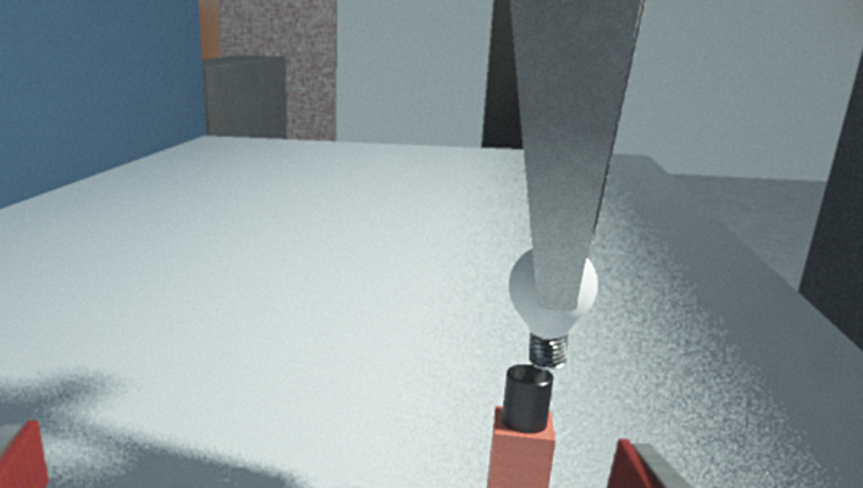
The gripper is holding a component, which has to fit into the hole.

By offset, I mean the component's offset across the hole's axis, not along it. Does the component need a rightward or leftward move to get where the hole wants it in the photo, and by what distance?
Leftward, 5.6 mm

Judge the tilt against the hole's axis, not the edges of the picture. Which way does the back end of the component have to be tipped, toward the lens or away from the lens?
Away from the lens

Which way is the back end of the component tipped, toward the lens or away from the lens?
Toward the lens

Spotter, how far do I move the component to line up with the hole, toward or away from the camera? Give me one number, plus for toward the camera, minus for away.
-2.1 mm

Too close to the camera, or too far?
Too close.
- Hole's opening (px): [530, 373]
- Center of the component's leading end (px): [547, 360]
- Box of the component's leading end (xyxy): [528, 350, 566, 370]
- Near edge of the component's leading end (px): [546, 370]
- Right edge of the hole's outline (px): [549, 376]
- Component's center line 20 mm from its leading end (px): [550, 314]
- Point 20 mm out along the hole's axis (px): [536, 325]
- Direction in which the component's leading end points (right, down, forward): [0.09, 0.86, 0.50]
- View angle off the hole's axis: 64 degrees
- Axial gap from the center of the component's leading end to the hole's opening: 7.5 mm
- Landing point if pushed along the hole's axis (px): [544, 378]
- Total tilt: 10 degrees
